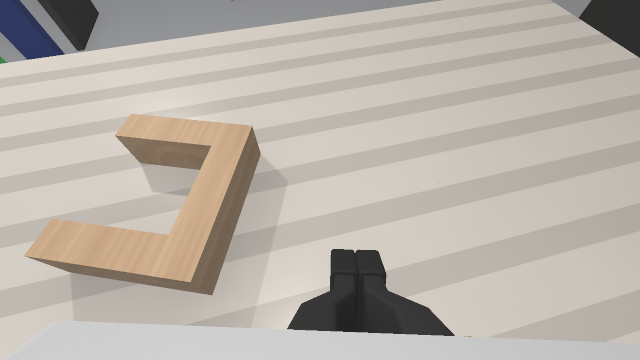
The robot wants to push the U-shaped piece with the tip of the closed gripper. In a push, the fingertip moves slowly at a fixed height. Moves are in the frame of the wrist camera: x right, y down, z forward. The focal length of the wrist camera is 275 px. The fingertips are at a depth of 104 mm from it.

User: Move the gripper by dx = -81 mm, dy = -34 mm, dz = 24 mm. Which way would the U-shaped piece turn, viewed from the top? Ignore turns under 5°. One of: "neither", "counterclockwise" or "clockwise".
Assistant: neither

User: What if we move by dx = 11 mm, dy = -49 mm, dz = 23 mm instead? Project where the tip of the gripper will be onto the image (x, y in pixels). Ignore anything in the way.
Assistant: (371, 155)

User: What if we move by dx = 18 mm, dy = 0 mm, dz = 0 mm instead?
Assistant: (401, 279)

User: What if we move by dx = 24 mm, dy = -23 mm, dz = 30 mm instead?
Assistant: (395, 210)
